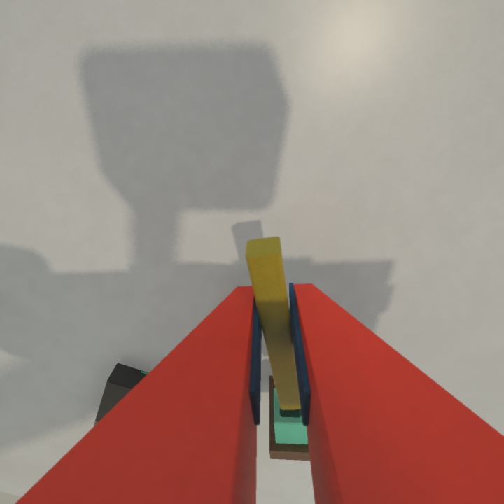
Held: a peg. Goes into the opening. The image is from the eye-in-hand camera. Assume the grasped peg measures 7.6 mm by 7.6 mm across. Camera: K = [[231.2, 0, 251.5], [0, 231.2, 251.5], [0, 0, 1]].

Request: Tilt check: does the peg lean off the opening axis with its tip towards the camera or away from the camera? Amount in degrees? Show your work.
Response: If it were straight, the peg would be seen about 26° from end-on
It's seen about 26° from end-on
Its rear end leans 26 - 26 = 0°
So: 0°

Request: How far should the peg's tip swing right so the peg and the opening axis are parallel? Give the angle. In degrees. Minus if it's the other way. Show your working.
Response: Tip at (289, 398)
50 mm back along its center line: (272, 297)
If it were straight, that would be at (289, 295)
The difference has a component of 16.9 px left
At about 4.02 px/mm, that's 16.9 / 4.02 = 4.2 mm
Its rear end leans asin(4.2 / 50) = 5° that way, so its tip points right
So: -5

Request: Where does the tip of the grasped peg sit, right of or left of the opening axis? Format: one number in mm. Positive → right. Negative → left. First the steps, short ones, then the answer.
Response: Tip at (289, 398), opening at (290, 404)
Gap along the axis ≈ 4.6 mm
Pushed straight in, it lands at (289, 404)
Its miss has a component of 0.2 px left
Scale that way ≈ 2.72 px/mm
Offset = 0.2 / 2.72 = 0.1 mm
So: -0.1

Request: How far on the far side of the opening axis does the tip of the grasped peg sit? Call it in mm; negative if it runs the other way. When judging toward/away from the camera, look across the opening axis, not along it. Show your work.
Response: Tip at (289, 398), opening at (290, 404)
Gap along the axis ≈ 4.6 mm
Pushed straight in, it lands at (289, 404)
Its miss has a component of 0.4 px away from the camera
Scale that way ≈ 2.91 px/mm
Offset = 0.4 / 2.91 = 0.1 mm
So: 0.1
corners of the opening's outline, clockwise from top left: (279, 393), (299, 393), (302, 417), (279, 416)
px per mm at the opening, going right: 2.7
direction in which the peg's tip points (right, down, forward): [0.17, 0.84, 0.52]
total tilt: 5°
